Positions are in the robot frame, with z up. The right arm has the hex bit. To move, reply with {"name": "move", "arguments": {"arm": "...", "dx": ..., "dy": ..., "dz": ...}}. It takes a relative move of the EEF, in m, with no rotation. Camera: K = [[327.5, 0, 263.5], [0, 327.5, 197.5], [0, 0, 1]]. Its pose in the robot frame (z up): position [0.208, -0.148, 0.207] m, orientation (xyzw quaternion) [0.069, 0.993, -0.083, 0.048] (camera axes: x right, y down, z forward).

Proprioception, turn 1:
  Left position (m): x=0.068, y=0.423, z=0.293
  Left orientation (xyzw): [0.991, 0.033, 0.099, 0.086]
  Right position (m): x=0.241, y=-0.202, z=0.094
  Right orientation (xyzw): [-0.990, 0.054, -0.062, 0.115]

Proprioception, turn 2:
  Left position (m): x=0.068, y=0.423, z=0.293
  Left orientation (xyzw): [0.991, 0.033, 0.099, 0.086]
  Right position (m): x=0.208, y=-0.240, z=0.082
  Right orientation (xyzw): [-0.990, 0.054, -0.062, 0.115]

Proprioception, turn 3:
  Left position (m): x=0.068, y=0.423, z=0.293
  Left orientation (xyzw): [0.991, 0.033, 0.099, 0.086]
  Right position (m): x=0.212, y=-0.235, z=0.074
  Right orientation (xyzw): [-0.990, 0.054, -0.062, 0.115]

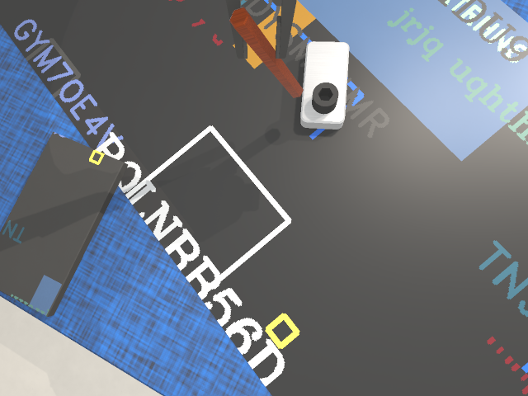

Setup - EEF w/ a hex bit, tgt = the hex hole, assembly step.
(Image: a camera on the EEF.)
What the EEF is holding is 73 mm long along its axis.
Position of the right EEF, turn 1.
x=0.241, y=-0.202, z=0.094

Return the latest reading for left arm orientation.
[0.991, 0.033, 0.099, 0.086]

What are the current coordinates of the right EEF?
x=0.212, y=-0.235, z=0.074

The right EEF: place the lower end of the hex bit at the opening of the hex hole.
{"name": "move", "arguments": {"arm": "right", "dx": -0.017, "dy": 0.001, "dz": -0.008}}
